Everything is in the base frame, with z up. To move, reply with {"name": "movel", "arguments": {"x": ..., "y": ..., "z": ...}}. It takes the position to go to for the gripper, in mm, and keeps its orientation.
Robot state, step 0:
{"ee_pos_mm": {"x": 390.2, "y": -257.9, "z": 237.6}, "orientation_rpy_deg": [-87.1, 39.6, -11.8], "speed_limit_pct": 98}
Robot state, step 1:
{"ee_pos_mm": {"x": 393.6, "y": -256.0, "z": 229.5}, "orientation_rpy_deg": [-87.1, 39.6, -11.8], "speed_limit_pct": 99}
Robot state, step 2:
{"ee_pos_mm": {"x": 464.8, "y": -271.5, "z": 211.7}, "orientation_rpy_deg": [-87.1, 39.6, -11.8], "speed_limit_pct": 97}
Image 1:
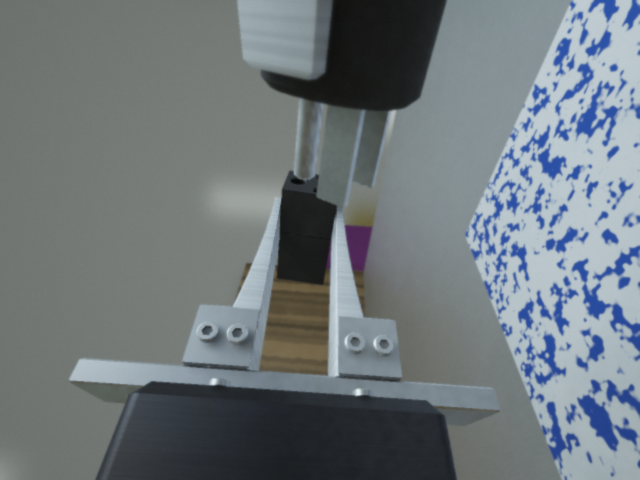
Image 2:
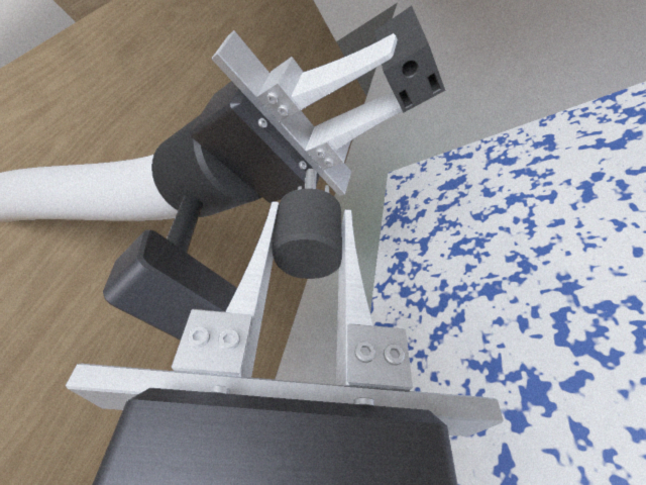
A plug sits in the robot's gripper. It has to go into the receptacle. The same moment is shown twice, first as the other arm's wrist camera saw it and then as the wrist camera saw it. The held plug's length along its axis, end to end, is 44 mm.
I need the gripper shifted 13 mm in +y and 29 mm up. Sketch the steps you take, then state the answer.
Now at {"x": 464.8, "y": -271.5, "z": 211.7}
Move by {"x": 0.0, "y": 13.0, "z": 29.0}
x: 464.8 + 0.0 = 464.8
y: -271.5 + 13.0 = -258.5
z: 211.7 + 29.0 = 240.7
So: {"name": "movel", "arguments": {"x": 464.8, "y": -258.5, "z": 240.7}}

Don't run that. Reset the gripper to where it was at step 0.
{"name": "movel", "arguments": {"x": 390.2, "y": -257.9, "z": 237.6}}

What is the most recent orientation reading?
[-87.1, 39.6, -11.8]
